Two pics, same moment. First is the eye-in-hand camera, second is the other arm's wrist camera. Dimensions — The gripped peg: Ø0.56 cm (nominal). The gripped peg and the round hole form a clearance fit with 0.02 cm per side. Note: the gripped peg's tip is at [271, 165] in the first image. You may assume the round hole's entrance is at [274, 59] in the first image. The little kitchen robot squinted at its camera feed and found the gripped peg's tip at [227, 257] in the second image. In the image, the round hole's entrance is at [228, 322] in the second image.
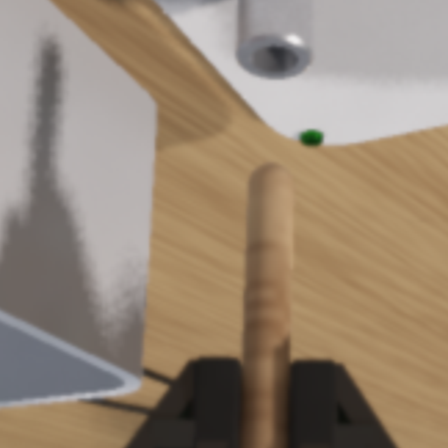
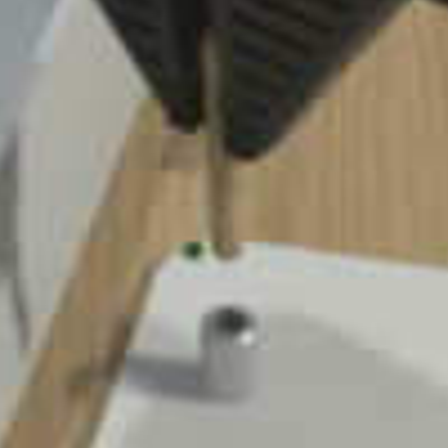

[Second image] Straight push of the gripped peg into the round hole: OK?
Yes. It's lined up and straight, so slide it straight in.
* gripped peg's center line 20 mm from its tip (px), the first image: [267, 322]
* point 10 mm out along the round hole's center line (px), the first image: [272, 132]
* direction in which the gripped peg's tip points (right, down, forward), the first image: [0.03, -0.97, 0.24]
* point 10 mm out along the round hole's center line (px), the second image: [227, 277]
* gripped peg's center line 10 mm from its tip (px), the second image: [226, 209]
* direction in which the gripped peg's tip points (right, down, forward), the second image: [-0.02, 0.66, 0.75]
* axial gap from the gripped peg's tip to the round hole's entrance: 14.3 mm
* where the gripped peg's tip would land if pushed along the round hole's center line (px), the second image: [228, 322]
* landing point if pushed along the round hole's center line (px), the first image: [274, 60]

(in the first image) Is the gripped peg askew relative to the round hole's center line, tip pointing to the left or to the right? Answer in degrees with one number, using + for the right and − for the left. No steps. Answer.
0.0
